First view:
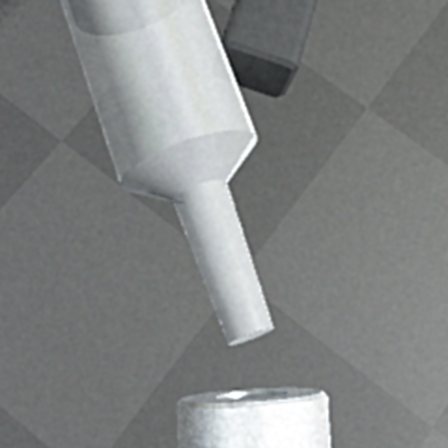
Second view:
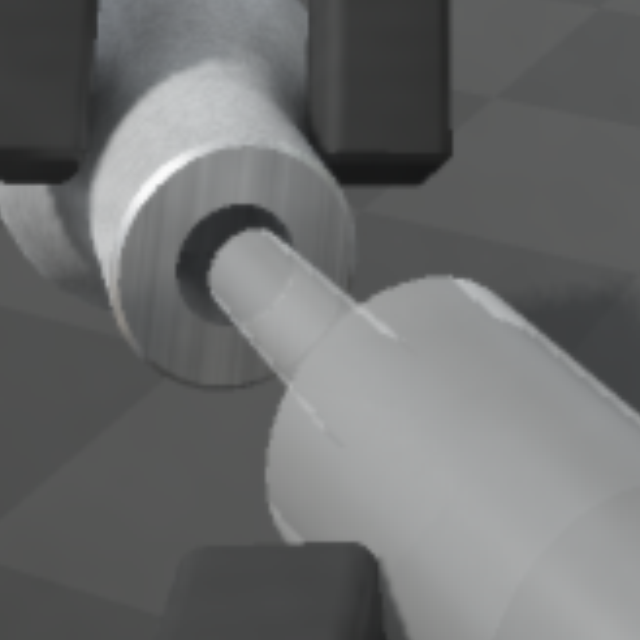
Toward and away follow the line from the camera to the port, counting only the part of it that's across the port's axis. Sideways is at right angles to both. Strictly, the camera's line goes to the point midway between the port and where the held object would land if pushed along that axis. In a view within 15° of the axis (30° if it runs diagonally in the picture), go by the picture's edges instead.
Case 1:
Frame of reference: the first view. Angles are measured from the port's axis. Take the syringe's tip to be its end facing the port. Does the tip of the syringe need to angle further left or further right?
Further left

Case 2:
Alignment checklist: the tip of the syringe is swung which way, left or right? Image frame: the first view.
right

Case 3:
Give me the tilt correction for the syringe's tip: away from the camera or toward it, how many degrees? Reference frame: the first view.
Away from the camera, 9°

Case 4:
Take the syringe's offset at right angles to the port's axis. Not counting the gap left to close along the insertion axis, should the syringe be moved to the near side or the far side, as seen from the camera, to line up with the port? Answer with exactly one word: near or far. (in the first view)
far
